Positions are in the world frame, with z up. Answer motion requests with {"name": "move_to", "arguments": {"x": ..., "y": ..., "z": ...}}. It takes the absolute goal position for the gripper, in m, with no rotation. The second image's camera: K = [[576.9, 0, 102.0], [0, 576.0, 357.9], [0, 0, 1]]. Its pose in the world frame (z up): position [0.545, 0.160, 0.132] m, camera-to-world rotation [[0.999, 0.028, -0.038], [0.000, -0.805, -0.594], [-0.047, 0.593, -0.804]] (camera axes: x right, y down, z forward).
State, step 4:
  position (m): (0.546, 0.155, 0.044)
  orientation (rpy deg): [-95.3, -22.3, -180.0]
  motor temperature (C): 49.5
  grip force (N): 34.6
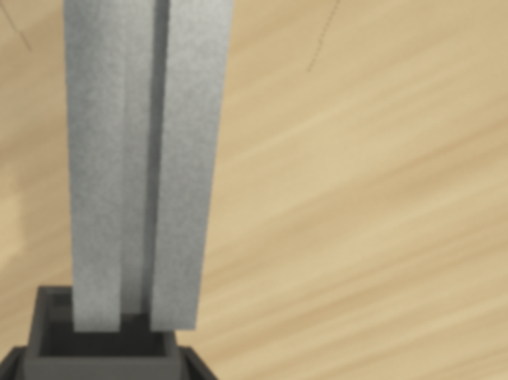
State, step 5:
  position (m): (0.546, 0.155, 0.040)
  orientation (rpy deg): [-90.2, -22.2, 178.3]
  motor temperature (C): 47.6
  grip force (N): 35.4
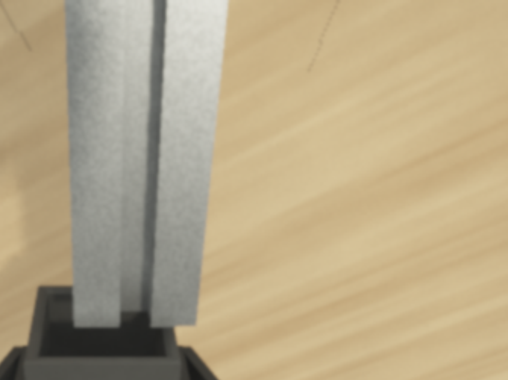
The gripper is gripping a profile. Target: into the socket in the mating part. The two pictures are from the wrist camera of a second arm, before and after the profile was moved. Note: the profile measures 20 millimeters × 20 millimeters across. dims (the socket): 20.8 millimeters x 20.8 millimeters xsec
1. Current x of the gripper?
0.546 m
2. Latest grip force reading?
35.4 N
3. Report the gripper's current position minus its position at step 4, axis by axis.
(0.000, 0.000, -0.004)
